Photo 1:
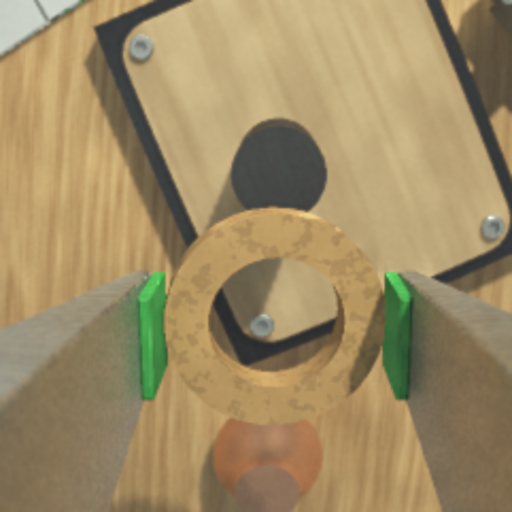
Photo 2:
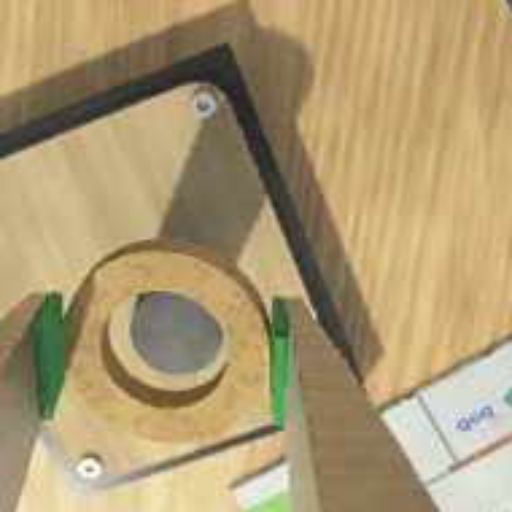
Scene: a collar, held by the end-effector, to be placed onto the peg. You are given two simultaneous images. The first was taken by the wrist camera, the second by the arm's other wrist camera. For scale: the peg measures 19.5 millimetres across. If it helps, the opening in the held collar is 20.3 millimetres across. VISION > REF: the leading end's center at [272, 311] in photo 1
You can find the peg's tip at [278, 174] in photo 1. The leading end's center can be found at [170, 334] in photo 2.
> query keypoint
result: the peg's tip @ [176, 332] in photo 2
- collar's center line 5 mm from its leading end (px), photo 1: [276, 320]
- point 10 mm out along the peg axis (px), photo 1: [279, 181]
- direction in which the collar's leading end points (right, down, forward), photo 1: [-0.10, -0.02, 0.99]
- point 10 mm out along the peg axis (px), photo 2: [174, 352]
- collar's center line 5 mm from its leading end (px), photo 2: [165, 347]
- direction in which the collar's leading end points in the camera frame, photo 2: [0.03, -0.28, 0.96]
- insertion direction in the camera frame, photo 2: [-0.07, -0.27, 0.96]
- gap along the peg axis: 39.3 mm
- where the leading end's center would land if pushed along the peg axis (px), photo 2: [182, 256]
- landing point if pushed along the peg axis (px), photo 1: [273, 254]
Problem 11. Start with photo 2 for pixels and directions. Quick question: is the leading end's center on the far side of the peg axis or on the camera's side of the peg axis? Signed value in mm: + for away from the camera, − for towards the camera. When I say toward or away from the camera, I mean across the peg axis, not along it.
-16.6
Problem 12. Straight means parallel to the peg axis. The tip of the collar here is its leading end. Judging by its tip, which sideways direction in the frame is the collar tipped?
Right
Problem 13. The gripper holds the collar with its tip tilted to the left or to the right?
The tip is tilted to the right.
